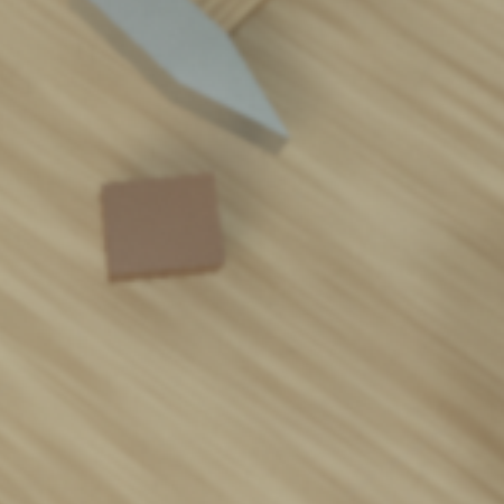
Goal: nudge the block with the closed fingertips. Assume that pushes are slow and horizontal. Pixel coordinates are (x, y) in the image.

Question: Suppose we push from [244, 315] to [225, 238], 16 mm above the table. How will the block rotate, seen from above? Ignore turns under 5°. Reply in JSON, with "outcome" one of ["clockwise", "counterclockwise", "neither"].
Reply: {"outcome": "counterclockwise"}
